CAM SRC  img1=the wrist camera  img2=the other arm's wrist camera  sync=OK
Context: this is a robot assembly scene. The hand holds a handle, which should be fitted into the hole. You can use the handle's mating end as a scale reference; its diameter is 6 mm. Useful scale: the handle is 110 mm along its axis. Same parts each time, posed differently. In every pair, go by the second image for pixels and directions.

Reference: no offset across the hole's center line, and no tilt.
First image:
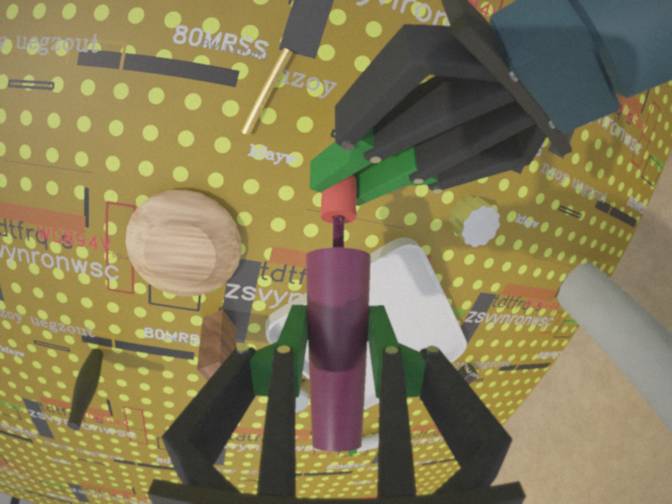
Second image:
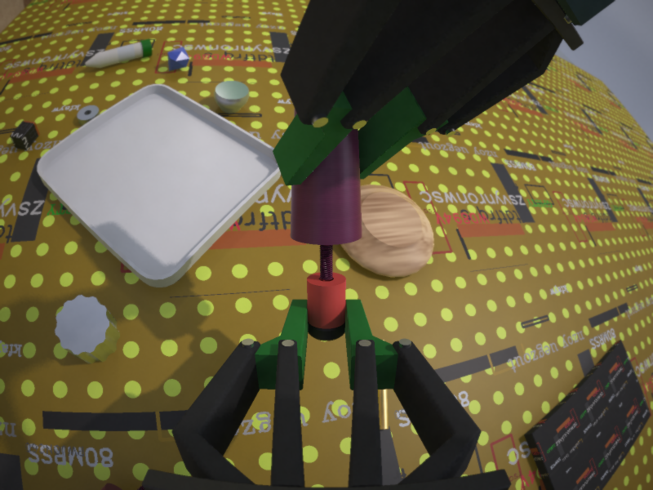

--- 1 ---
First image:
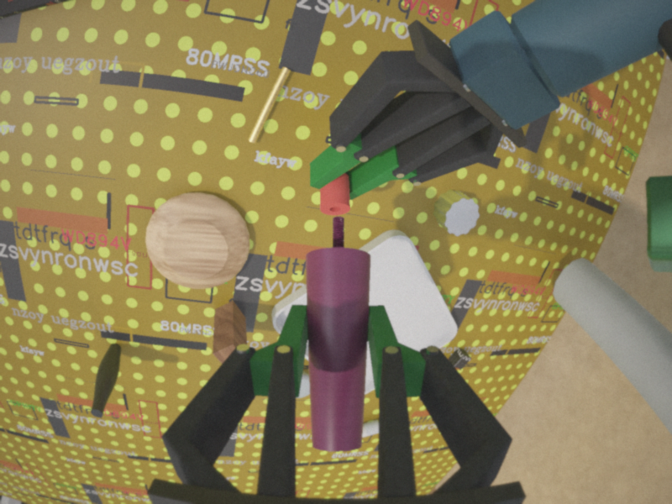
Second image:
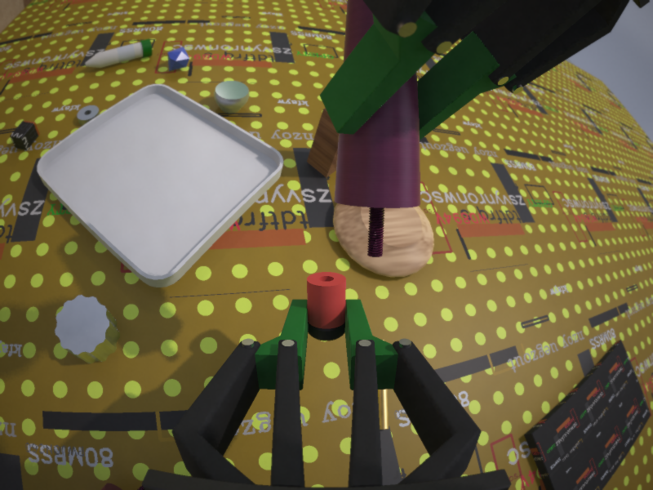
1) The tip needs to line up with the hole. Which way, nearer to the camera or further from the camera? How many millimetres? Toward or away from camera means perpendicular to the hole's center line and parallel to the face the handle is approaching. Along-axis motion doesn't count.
further, 23 mm
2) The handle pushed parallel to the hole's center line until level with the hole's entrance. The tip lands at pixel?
(372, 300)
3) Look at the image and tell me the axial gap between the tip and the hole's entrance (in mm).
19 mm

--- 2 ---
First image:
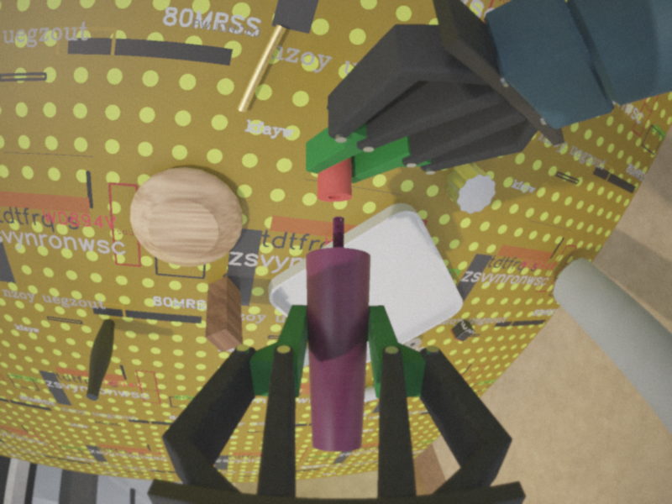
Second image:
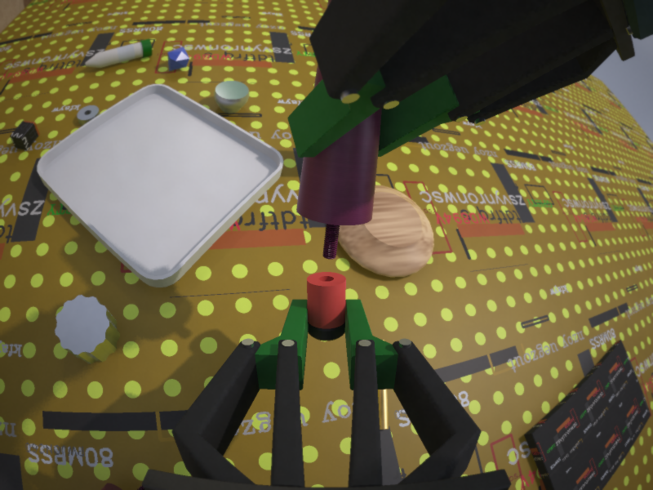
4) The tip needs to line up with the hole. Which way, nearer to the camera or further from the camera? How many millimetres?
further, 5 mm
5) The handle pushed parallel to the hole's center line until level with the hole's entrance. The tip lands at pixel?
(329, 282)
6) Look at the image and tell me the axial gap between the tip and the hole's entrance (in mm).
12 mm

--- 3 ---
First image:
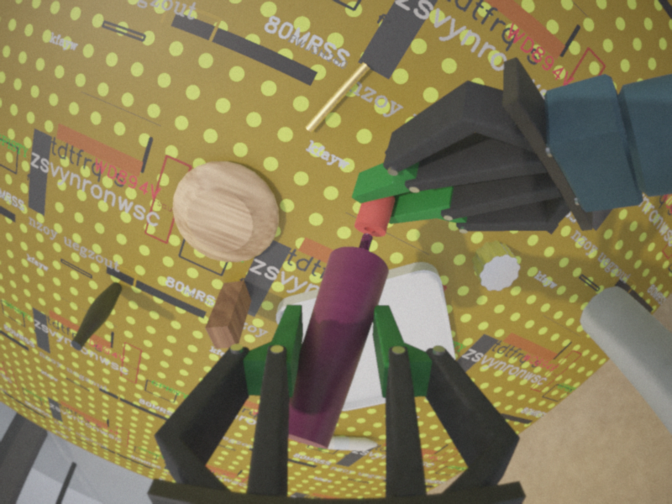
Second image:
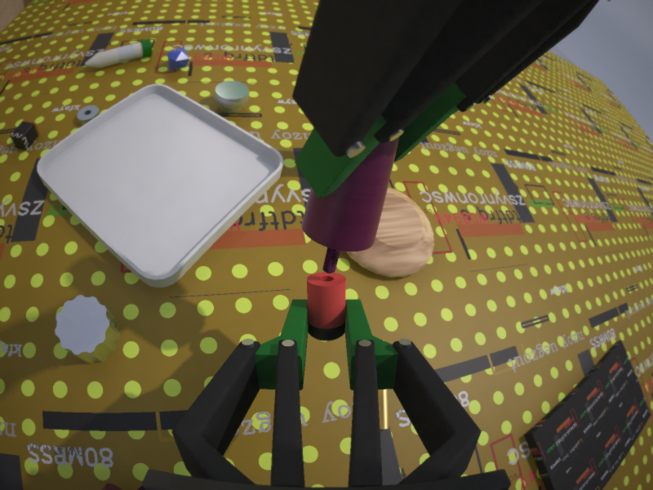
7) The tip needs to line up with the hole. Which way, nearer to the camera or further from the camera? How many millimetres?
further, 1 mm
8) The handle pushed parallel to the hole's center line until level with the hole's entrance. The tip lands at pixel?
(328, 279)
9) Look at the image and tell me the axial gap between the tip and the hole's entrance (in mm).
5 mm
